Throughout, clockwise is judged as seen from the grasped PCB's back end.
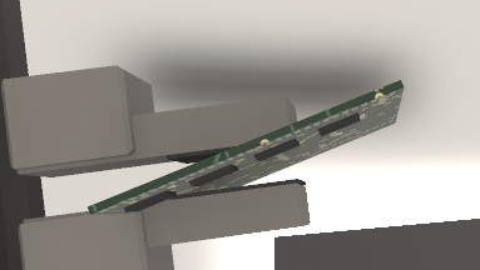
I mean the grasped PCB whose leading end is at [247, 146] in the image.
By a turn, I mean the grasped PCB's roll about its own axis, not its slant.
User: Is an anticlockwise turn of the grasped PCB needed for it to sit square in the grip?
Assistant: Yes
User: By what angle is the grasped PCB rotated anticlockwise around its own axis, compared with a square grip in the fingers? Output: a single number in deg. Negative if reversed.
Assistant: -15
